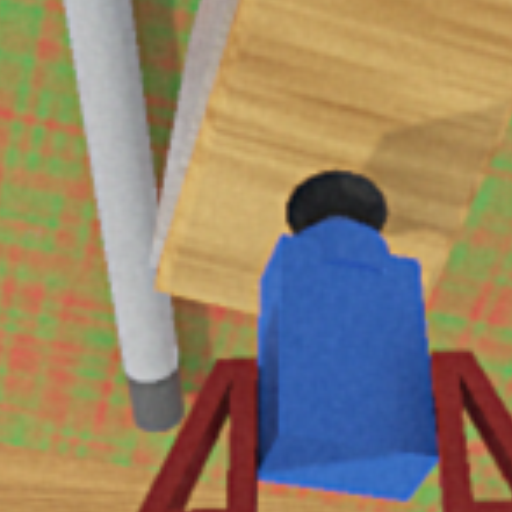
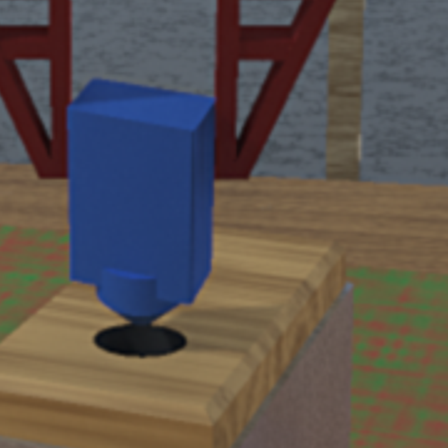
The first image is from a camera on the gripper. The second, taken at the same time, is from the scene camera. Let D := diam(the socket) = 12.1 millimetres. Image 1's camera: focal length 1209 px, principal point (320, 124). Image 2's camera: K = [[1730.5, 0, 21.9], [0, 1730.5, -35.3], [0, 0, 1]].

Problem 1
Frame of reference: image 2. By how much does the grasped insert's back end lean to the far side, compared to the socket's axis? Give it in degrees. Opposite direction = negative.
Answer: -14
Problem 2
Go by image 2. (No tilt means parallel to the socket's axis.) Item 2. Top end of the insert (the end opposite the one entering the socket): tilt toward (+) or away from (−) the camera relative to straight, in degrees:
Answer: 14°
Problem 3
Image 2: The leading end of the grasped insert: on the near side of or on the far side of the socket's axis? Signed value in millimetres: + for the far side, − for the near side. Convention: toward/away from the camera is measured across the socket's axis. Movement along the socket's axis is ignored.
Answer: 0.0
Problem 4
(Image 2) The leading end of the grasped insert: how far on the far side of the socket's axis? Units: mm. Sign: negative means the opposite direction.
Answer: 0.0
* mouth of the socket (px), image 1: (336, 212)
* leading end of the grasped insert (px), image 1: (337, 230)
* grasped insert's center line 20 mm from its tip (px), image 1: (342, 378)
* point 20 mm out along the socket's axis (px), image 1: (340, 323)
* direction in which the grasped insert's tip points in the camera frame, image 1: [-0.02, -0.71, 0.71]
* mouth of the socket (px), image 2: (140, 340)
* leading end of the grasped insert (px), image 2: (140, 313)
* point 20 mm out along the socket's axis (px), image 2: (140, 189)
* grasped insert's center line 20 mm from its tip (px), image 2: (141, 177)
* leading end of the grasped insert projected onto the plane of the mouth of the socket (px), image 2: (140, 340)
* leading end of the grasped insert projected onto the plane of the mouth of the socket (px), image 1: (337, 212)
